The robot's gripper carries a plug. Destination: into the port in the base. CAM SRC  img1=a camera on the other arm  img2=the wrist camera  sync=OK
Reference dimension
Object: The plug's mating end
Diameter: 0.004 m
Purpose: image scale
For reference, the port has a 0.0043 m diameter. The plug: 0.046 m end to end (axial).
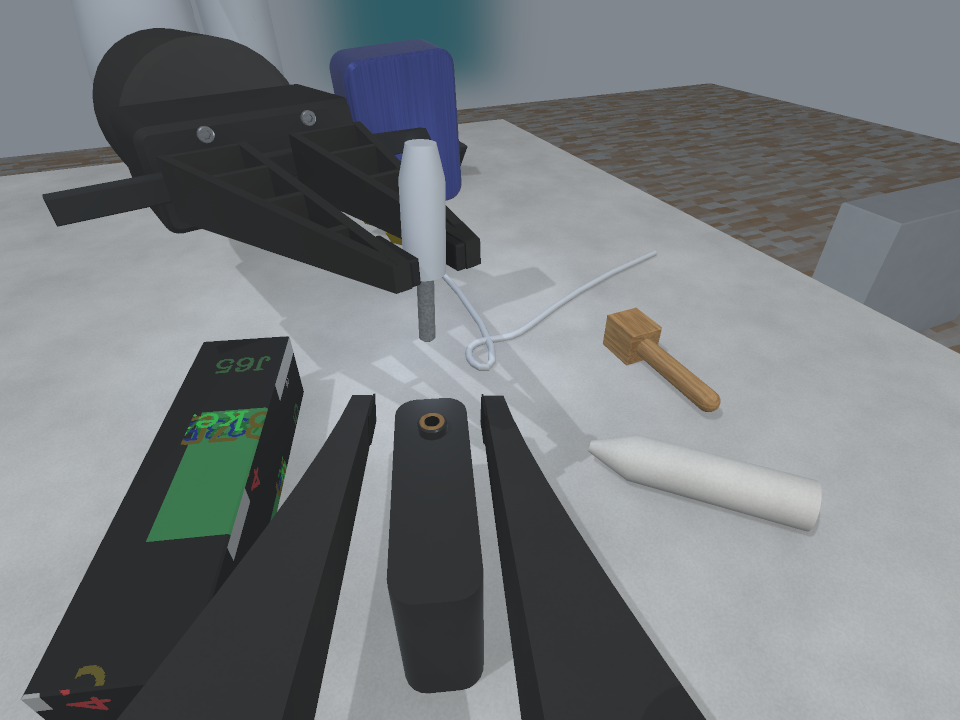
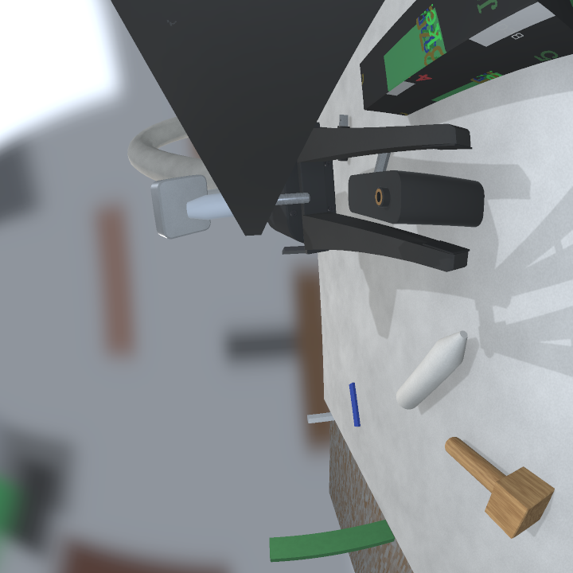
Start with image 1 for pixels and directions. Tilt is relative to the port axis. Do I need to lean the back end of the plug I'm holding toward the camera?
Yes.
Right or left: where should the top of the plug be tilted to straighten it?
left
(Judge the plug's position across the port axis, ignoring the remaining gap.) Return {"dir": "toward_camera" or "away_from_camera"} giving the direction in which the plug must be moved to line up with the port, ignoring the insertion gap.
{"dir": "away_from_camera"}
